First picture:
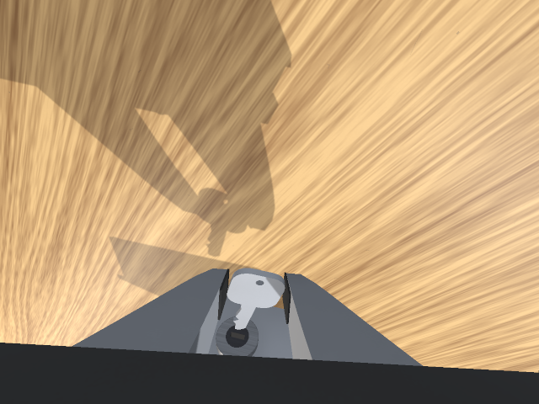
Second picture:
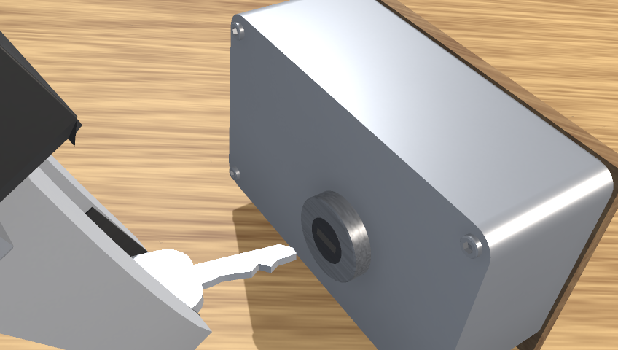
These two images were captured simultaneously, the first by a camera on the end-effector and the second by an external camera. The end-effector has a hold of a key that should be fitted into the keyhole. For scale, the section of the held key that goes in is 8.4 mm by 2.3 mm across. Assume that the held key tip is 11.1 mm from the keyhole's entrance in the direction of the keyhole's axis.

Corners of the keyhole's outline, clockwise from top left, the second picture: (317, 227), (336, 247), (335, 254), (316, 234)
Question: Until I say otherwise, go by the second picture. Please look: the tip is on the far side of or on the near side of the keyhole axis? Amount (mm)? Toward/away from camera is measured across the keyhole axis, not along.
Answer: Near side, 0.5 mm
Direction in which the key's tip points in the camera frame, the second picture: [0.93, -0.19, 0.32]
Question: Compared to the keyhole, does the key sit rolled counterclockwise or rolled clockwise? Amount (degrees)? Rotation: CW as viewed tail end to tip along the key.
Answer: Counterclockwise, 10.7°
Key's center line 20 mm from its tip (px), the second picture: (226, 270)
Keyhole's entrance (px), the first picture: (237, 335)
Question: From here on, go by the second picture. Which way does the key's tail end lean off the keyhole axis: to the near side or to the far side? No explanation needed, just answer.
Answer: Far side
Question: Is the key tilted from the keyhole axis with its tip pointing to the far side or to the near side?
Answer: Near side
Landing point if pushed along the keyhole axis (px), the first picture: (237, 336)
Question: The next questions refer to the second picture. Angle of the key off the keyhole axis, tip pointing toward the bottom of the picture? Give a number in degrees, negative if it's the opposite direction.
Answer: 10.7
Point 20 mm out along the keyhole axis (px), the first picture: (237, 318)
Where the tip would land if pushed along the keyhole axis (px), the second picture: (326, 238)
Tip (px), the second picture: (294, 253)
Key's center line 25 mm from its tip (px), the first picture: (247, 305)
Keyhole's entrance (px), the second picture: (326, 240)
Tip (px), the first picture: (237, 327)
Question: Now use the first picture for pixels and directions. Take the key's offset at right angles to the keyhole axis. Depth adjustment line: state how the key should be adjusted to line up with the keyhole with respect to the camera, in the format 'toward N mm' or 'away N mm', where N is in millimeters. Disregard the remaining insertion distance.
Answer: away 0.7 mm
